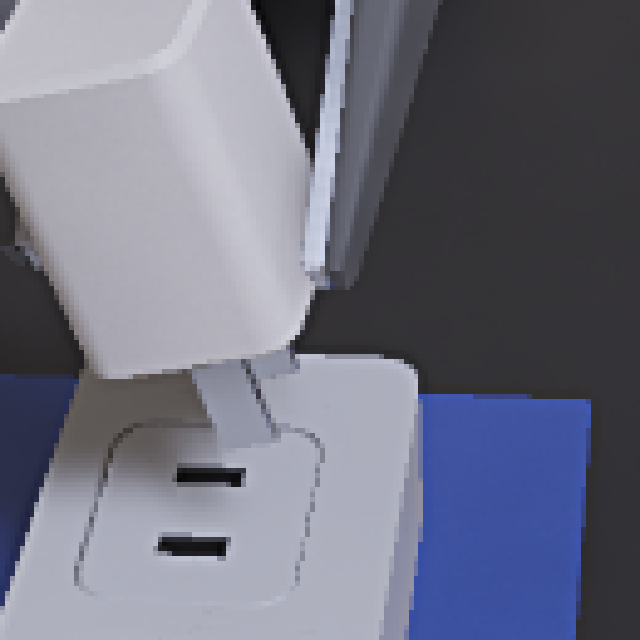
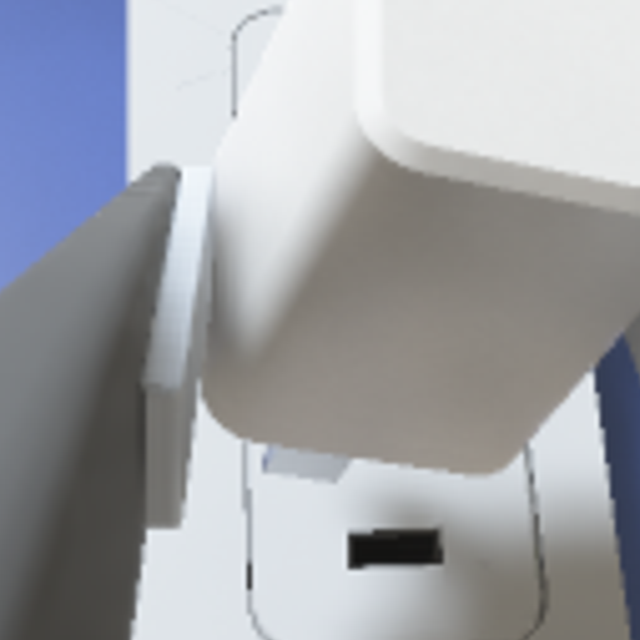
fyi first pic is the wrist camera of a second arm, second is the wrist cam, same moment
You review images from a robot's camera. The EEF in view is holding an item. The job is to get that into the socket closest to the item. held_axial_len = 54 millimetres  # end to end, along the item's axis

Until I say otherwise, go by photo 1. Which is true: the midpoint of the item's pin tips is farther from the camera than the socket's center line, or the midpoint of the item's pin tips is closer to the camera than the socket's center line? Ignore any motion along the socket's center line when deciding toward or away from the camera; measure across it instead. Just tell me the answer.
Closer
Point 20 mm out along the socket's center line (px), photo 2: (402, 374)
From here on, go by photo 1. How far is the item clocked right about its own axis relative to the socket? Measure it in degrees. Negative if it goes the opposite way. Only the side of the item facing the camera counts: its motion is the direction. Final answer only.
-3.5
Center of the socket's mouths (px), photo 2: (390, 483)
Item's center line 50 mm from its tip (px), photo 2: (527, 47)
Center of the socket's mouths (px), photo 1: (201, 510)
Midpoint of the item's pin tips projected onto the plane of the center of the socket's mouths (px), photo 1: (271, 513)
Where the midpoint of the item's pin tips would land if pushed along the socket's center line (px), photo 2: (296, 486)
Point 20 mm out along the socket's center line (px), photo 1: (189, 375)
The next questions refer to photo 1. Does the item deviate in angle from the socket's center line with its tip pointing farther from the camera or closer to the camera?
Closer
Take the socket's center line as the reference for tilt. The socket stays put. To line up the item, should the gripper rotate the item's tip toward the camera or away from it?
Rotate the tip 4.1° away from the camera.
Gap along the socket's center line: 15.6 mm
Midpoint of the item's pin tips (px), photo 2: (299, 403)
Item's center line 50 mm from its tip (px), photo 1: (110, 44)
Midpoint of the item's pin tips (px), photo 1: (264, 410)
